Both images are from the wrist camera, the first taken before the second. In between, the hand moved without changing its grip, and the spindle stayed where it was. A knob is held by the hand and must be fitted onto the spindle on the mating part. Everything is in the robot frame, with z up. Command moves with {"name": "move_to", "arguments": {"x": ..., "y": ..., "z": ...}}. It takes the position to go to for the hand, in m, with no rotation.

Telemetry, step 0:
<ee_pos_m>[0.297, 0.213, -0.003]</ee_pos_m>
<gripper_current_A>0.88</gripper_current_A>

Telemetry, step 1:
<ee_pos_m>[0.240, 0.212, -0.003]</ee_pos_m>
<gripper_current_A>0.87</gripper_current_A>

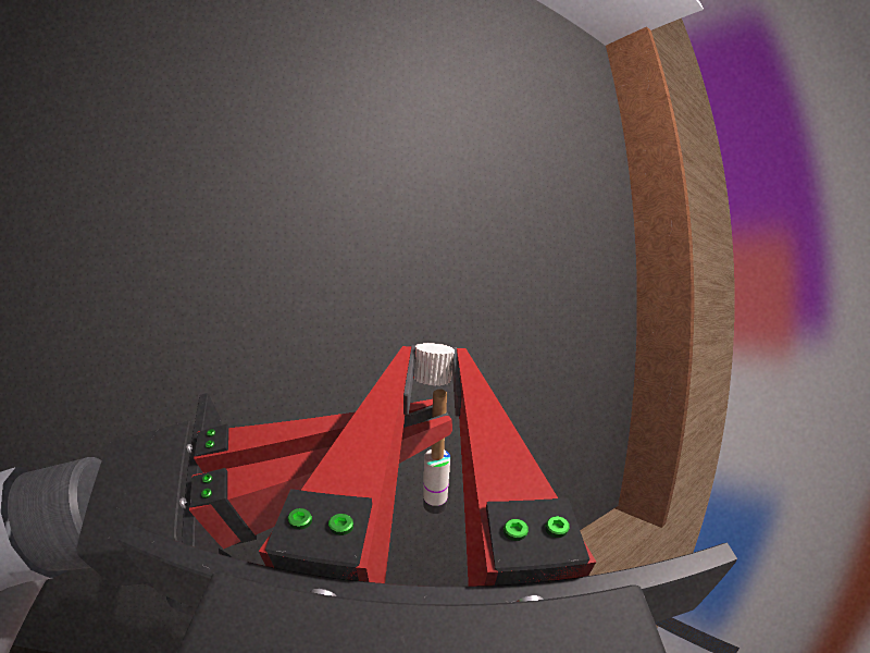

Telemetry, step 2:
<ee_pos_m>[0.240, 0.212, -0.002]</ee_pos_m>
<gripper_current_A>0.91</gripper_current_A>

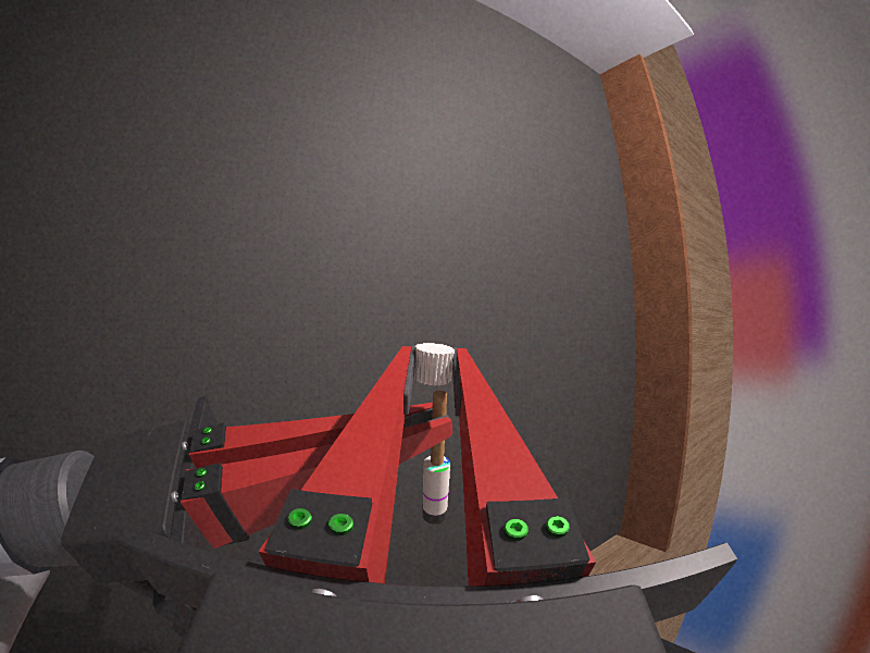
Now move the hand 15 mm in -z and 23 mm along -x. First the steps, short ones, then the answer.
Now at [0.240, 0.212, -0.002]
Move by [-0.023, 0.000, -0.015]
x: 0.240 - 0.023 = 0.217
y: 0.212 + 0.000 = 0.212
z: -0.002 - 0.015 = -0.017
=> {"name": "move_to", "arguments": {"x": 0.217, "y": 0.212, "z": -0.017}}
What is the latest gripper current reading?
0.91 A
